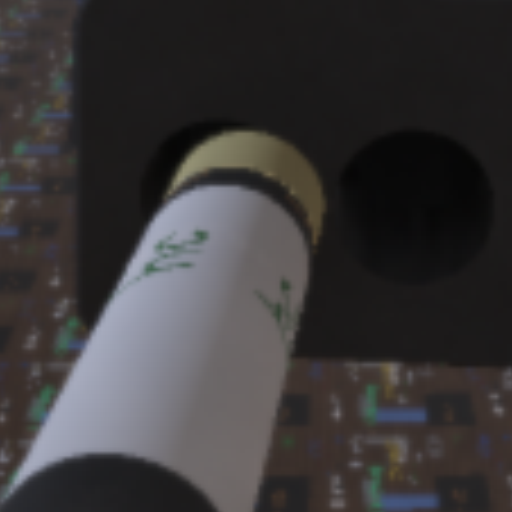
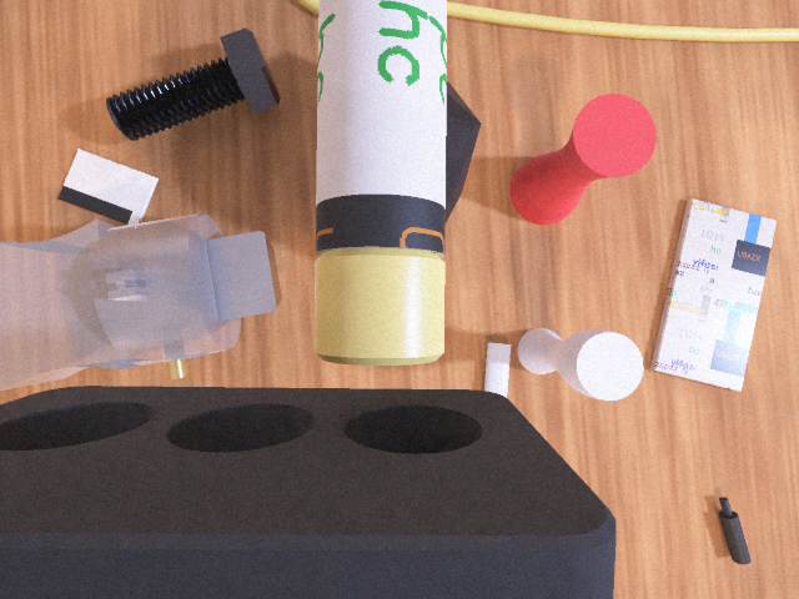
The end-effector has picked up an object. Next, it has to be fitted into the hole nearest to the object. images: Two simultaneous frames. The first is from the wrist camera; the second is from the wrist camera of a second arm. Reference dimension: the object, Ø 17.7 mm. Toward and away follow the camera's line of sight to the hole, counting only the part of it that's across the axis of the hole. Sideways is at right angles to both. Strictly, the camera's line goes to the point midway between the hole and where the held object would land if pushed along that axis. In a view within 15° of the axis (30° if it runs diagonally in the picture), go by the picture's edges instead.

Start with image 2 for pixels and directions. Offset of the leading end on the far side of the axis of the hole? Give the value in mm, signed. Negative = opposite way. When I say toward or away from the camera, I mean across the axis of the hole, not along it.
-2.7

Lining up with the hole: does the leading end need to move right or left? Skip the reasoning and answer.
right

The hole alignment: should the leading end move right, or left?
right

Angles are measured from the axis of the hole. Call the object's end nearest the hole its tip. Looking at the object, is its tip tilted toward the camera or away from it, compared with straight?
toward

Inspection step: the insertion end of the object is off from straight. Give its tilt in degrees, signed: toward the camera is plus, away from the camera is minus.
4.4°

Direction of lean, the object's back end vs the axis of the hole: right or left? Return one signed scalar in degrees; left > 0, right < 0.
0.2
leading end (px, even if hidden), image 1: [249, 200]
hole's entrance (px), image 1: [220, 198]
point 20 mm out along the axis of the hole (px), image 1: [195, 243]
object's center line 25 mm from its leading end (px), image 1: [219, 280]
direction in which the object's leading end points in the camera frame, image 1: [0.00, -0.29, 0.96]
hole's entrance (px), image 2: [412, 425]
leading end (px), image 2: [379, 358]
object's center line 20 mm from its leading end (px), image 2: [381, 212]
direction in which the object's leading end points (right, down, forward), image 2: [-0.01, 1.00, -0.02]
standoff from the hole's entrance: 10.3 mm
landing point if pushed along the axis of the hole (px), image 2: [378, 431]
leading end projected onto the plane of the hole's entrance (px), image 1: [259, 179]
